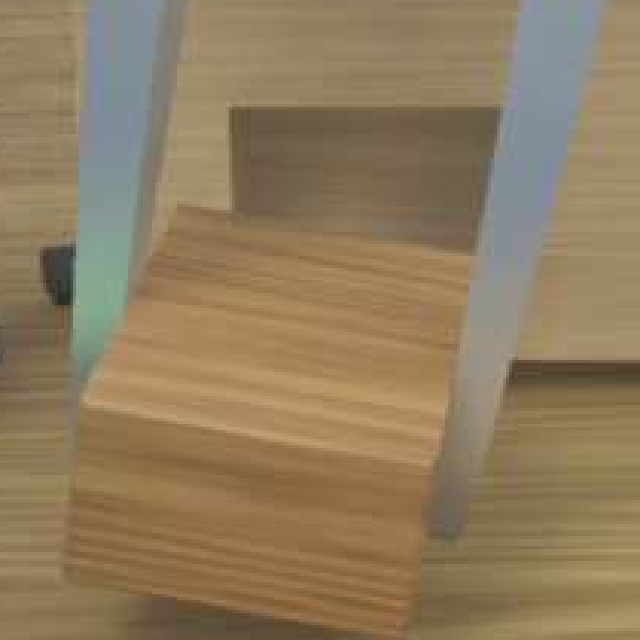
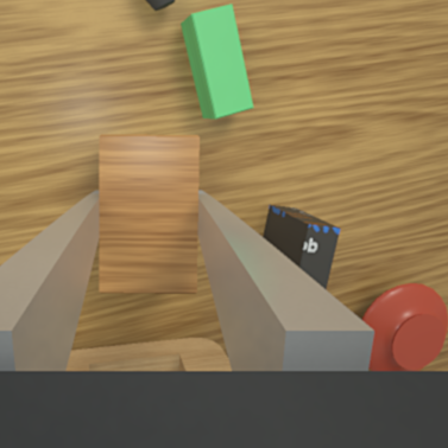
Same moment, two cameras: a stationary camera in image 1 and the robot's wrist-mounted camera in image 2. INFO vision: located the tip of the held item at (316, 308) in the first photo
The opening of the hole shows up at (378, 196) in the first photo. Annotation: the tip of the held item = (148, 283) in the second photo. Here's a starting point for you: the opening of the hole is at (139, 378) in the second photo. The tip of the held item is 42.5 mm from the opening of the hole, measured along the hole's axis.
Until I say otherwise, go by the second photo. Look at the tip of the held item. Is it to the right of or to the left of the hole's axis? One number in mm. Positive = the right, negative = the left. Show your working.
Leading end at (148, 283), hole at (139, 378)
Gap along the axis ≈ 42.5 mm
Pushed straight in, it lands at (147, 370)
Its miss has a component of 8.6 px to the right
Scale that way ≈ 2.21 px/mm
Offset = 8.6 / 2.21 = 3.9 mm
Final answer: 3.9

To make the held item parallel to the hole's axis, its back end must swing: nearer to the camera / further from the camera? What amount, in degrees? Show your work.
If it were straight, the held item would be seen about 64° from end-on
It's seen about 69° from end-on
Its back end leans 69 - 64 = 5° further from the camera, so its leading end points nearer to the camera
Final answer: Nearer, 5 degrees

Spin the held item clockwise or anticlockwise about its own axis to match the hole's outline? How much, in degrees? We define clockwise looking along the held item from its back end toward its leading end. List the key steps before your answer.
Across its leading end, its midline runs from (104, 283) to (191, 283)
Matched to the hole, that would run from (104, 286) to (190, 281)
So it's rolled about 10° clockwise
Final answer: Anticlockwise, 10 degrees

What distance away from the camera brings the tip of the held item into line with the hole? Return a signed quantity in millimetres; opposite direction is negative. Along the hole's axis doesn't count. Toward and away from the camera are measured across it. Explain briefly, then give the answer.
The second photo: leading end at (148, 283), hole at (139, 378)
The first photo: leading end at (316, 308), hole at (378, 196)
Let g be the gap along the axis, d the offset away from the second photo's camera, and s the offset to the right in the second photo
s ≈ 3.9 mm
In the second photo it looks 36.4 mm out along the axis: 0.78 g + 0.63 d - 0.01 s = 36.4
In the first photo it looks 16.7 mm out along the axis: 0.26 g + 0.95 d + 0.17 s = 16.7
Solving: g = 42.5 mm, d = 5.3 mm
Final answer: -5.3
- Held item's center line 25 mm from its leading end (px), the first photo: (291, 381)
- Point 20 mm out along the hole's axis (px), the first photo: (365, 231)
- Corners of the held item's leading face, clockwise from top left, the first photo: (184, 207), (472, 257), (446, 407), (165, 357)
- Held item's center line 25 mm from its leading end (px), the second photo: (148, 227)
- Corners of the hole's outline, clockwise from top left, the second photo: (89, 363), (179, 353), (195, 395), (90, 409)
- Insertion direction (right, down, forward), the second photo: [0.00, 0.99, 0.16]
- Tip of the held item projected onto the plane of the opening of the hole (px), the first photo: (346, 226)

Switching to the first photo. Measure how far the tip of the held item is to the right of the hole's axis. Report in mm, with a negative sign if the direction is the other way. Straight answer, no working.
-2.8
